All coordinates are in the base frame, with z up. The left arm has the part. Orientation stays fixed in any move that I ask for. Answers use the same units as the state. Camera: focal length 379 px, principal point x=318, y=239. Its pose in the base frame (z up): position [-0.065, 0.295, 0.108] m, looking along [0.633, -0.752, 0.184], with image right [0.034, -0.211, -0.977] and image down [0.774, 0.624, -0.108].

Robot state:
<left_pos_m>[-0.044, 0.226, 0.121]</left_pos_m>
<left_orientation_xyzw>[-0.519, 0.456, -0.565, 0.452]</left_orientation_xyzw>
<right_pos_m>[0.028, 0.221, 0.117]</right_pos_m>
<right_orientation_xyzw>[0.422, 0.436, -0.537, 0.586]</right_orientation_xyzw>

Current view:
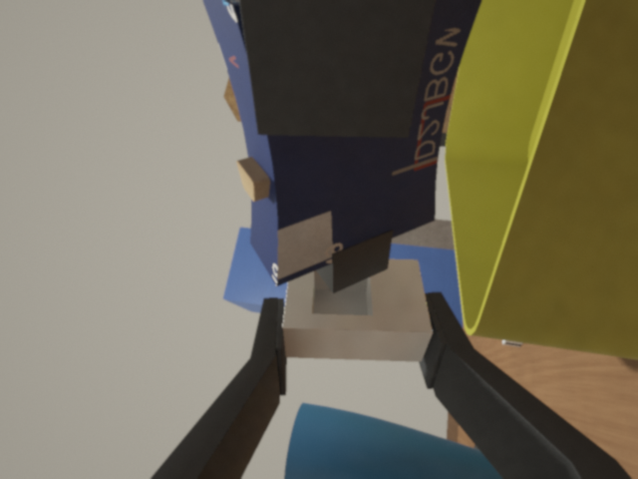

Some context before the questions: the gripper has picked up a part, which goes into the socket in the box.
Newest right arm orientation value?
[0.422, 0.436, -0.537, 0.586]
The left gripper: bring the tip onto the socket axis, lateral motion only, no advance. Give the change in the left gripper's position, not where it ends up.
[0.000, 0.000, 0.000]
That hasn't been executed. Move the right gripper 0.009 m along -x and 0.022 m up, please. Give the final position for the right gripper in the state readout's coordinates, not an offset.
[0.019, 0.221, 0.139]
